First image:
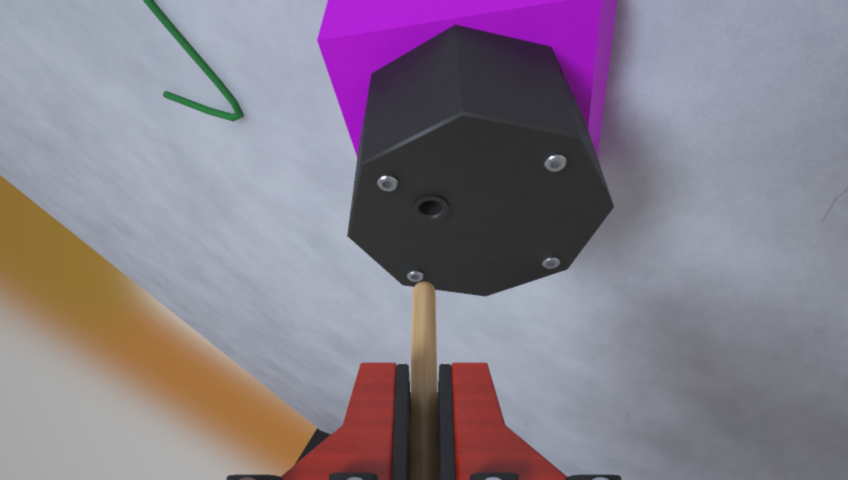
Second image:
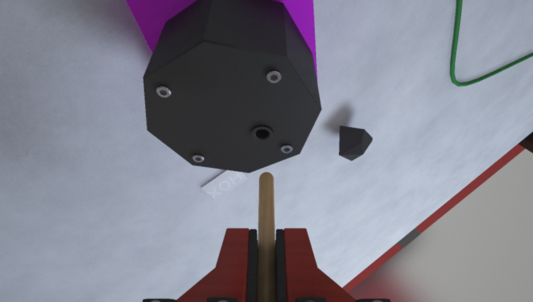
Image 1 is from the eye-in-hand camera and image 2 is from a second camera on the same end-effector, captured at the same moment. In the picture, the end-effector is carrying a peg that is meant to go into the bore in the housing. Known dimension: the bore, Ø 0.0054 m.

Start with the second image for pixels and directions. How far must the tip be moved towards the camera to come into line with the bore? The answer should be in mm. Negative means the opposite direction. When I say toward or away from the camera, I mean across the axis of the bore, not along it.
-2

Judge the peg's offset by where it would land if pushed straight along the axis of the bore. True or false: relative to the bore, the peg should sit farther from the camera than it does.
True

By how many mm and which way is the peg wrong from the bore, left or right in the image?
2 mm right

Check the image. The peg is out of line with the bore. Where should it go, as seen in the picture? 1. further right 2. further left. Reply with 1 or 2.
2
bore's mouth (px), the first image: [430, 209]
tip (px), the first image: [423, 283]
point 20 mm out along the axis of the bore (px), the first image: [431, 275]
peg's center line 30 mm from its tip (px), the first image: [423, 417]
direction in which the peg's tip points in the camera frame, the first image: [0.00, -0.76, 0.65]
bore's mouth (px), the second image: [262, 134]
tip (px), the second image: [266, 173]
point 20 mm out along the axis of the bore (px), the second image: [261, 176]
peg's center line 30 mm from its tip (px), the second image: [266, 258]
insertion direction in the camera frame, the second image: [0.00, -0.76, 0.65]
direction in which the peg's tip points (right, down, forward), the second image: [0.00, -0.76, 0.65]
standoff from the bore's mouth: 21 mm
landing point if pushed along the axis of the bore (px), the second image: [266, 130]
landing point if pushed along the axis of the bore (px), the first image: [423, 216]

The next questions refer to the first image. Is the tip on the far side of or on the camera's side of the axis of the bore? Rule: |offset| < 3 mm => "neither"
neither
